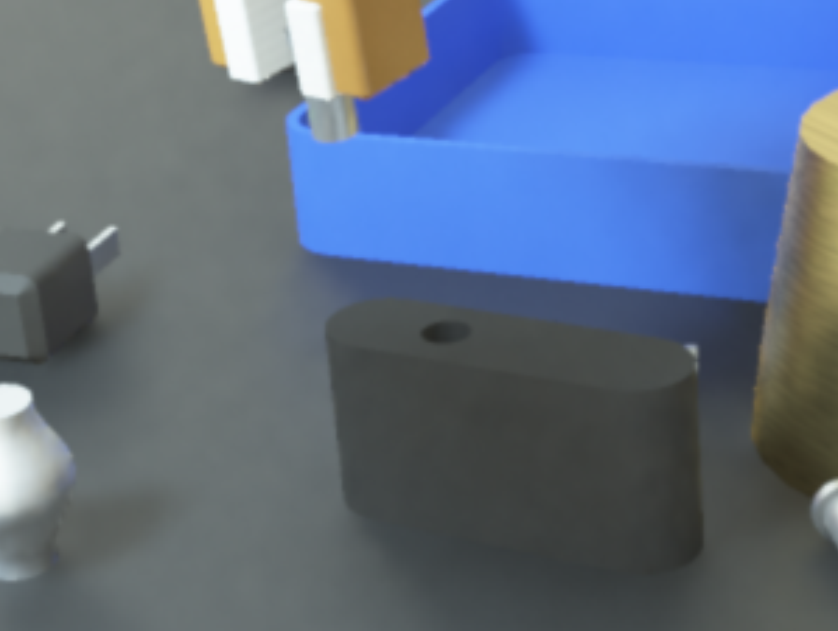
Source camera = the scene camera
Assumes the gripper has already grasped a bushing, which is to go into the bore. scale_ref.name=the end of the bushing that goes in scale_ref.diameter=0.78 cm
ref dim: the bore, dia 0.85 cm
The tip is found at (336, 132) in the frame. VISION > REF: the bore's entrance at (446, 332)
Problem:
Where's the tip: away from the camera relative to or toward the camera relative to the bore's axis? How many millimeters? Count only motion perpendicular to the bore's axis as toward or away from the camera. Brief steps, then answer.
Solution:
Tip at (336, 132), bore at (446, 332)
Gap along the axis ≈ 37.1 mm
Pushed straight in, it lands at (358, 340)
Its miss has a component of 0.3 px away from the camera
Scale that way ≈ 2.64 px/mm
Offset = 0.3 / 2.64 = 0.1 mm
Answer: 0.1 mm away
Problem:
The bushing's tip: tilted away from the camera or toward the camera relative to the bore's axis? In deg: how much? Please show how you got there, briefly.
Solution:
Tip at (336, 132)
10 mm back along its center line: (326, 75)
If it were straight, that would be at (329, 73)
The difference has a component of 1.1 px toward the camera
At about 2.1 px/mm, that's 1.1 / 2.1 = 0.5 mm
Its back end leans asin(0.5 / 10) = 3° that way, so its tip points away from the camera
Answer: 3° away
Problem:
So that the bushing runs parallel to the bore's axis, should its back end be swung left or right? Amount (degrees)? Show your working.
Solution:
Tip at (336, 132)
10 mm back along its center line: (326, 75)
If it were straight, that would be at (329, 73)
The difference has a component of 4.0 px left
At about 6.33 px/mm, that's 4.0 / 6.33 = 0.6 mm
Its back end leans asin(0.6 / 10) = 3° that way, so its tip points right
Answer: 3° right
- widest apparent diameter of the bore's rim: 51 px
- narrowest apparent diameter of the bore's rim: 22 px
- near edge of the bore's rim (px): (448, 343)
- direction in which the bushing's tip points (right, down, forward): [0.17, 0.88, 0.44]
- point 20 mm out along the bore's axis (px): (436, 221)
